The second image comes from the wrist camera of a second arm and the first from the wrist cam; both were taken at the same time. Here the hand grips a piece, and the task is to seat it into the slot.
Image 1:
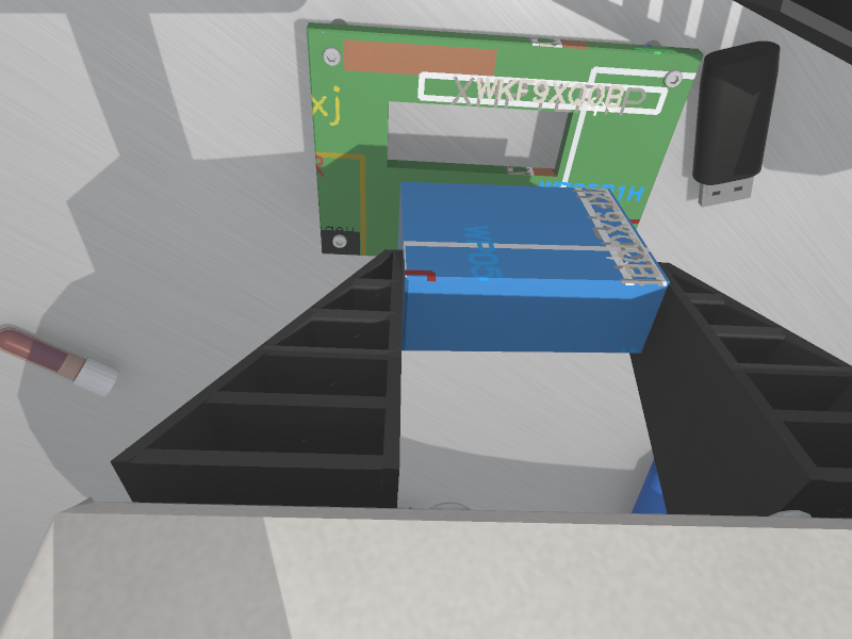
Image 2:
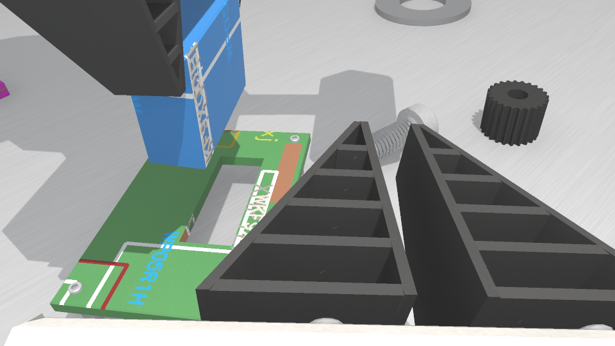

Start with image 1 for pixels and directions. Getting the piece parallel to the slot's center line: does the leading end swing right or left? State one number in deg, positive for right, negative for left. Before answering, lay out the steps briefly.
Leading end at [500, 218]
30 mm back along its center line: [527, 304]
If it were straight, that would be at [518, 315]
The difference has a component of 10.7 px right
At about 5.76 px/mm, that's 10.7 / 5.76 = 1.9 mm
Its rear end leans asin(1.9 / 30) = 4° that way, so its leading end points left
Answer: 4
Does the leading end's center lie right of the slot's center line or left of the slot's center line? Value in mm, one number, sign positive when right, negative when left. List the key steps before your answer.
Leading end at [500, 218], slot at [477, 140]
Gap along the axis ≈ 33.8 mm
Pushed straight in, it lands at [487, 142]
Its miss has a component of 9.6 px right
Scale that way ≈ 3.97 px/mm
Offset = 9.6 / 3.97 = 2.4 mm
Answer: 2.4
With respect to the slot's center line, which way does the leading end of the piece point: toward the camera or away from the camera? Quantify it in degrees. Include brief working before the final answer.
Leading end at [500, 218]
30 mm back along its center line: [527, 304]
If it were straight, that would be at [518, 315]
The difference has a component of 9.2 px toward the camera
At about 4.08 px/mm, that's 9.2 / 4.08 = 2.3 mm
Its rear end leans asin(2.3 / 30) = 4° that way, so its leading end points away from the camera
Answer: Away, 4°
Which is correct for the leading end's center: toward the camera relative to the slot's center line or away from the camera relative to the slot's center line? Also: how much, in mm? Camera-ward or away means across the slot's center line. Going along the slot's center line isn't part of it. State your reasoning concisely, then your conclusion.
Image 1: leading end at [500, 218], slot at [477, 140]
Image 2: leading end at [203, 121], slot at [225, 196]
Let g be the gap along the axis, d the offset away from image 1's camera, and s the offset to the right in image 1
s ≈ 2.4 mm
In image 1 it looks 16.6 mm out along the axis: 0.47 g + 0.88 d - 0.01 s = 16.6
In image 2 it looks 24.2 mm out along the axis: 0.76 g + 0.1 d - 0.64 s = 24.2
Solving: g = 33.7 mm, d = 0.9 mm
Answer: Away, 0.9 mm
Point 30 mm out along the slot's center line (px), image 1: [487, 206]
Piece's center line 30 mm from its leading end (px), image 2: [187, 29]
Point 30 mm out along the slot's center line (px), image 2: [208, 126]
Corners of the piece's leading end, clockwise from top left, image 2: [202, 82], [243, 86], [204, 169], [152, 162]
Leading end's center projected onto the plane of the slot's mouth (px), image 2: [222, 201]
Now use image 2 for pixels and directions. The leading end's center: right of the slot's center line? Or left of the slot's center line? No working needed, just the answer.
Left
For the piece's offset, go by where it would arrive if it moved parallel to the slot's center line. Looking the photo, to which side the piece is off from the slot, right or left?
Left
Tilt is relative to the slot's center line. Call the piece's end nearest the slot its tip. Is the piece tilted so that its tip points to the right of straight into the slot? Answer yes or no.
no
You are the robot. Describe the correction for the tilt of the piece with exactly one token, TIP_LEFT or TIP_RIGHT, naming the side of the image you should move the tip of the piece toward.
TIP_RIGHT
